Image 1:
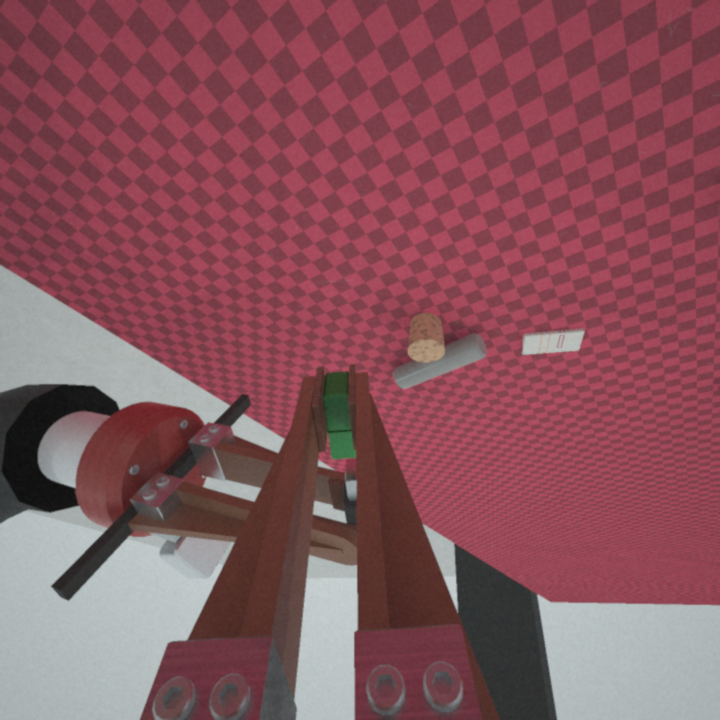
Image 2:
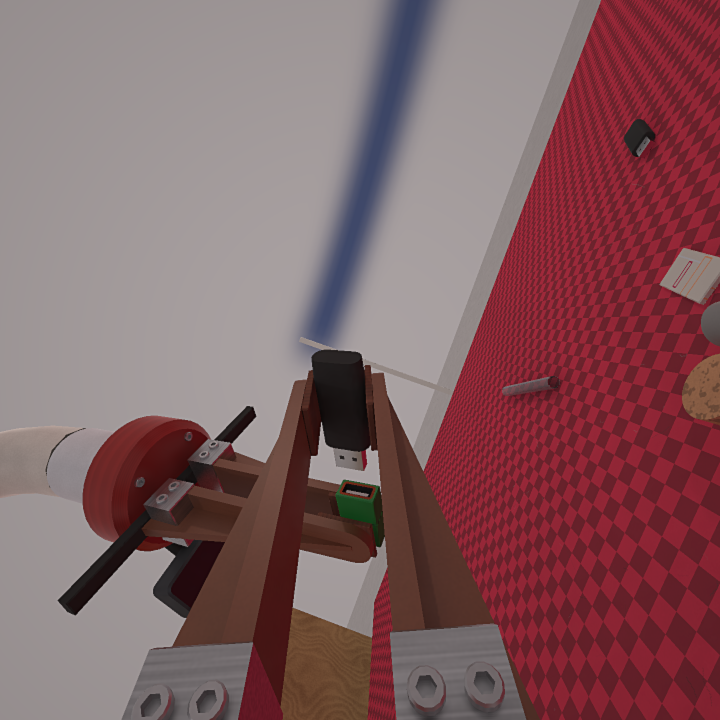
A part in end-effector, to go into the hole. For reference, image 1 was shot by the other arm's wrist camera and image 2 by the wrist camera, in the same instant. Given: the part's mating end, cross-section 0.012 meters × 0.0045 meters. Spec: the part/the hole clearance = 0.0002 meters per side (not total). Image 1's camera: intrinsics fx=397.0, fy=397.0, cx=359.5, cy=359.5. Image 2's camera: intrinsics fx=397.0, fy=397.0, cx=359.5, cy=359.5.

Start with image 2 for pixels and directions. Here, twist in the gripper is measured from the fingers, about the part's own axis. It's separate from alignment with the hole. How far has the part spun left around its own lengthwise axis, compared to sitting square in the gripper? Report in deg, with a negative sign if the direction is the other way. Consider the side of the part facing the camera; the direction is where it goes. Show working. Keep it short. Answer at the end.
Across its tip, its midline runs from [338, 462] to [365, 467]
Square in the fingers, that would run from [336, 466] to [366, 464]
So it's rolled about 20° left
Answer: 20

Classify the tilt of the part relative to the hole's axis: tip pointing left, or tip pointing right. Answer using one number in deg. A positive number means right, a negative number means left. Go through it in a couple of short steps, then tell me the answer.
Tip at [351, 465]
30 mm back along its center line: [343, 404]
If it were straight, that would be at [339, 404]
The difference has a component of 3.3 px right
At about 2.73 px/mm, that's 3.3 / 2.73 = 1.2 mm
Its tail end leans asin(1.2 / 30) = 2° that way, so its tip points left
Answer: -2

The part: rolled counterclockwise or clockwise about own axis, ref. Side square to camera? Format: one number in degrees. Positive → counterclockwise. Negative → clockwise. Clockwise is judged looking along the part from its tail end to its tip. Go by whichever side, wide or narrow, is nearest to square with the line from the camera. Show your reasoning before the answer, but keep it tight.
Across its tip, its midline runs from [338, 462] to [365, 467]
Square to the camera, that would run from [337, 467] to [366, 463]
So it's rolled about 26° clockwise
Answer: -26

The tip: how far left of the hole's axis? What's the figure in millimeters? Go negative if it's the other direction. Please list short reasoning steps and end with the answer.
Tip at [351, 465], hole at [357, 490]
Gap along the axis ≈ 12.0 mm
Pushed straight in, it lands at [355, 486]
Its miss has a component of 0.9 px left
Scale that way ≈ 2.41 px/mm
Offset = 0.9 / 2.41 = 0.4 mm
Answer: 0.4

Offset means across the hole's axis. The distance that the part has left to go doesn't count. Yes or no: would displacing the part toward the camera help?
Yes

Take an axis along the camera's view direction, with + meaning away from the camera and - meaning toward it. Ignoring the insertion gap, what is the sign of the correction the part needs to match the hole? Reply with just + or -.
-
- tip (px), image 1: [351, 469]
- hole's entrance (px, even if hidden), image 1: [344, 444]
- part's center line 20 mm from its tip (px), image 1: [356, 502]
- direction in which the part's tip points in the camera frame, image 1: [-0.09, -0.85, -0.52]
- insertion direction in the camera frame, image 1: [-0.08, -0.87, -0.49]
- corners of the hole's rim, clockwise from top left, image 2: [346, 483], [373, 488], [369, 497], [341, 492]
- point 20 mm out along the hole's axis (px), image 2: [350, 453]
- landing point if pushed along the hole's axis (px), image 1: [348, 446]

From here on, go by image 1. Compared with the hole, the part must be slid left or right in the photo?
Left
